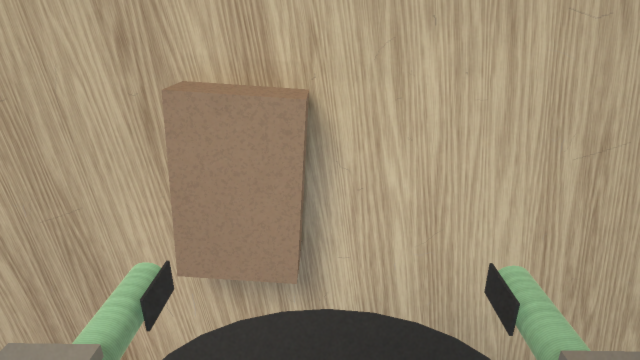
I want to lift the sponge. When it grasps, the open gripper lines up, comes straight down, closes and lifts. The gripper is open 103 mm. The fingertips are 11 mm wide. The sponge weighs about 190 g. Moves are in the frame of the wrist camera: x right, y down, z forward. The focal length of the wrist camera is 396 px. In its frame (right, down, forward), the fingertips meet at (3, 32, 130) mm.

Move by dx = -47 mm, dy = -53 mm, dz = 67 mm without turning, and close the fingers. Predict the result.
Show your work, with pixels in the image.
Open fingertips: (127, 135) and (334, 136)
Their height above the table: 34 mm
Way in: clear.
Between the pads: nothing. They close 3 mm short of it.
Answer: The fingers miss it, and close on air.
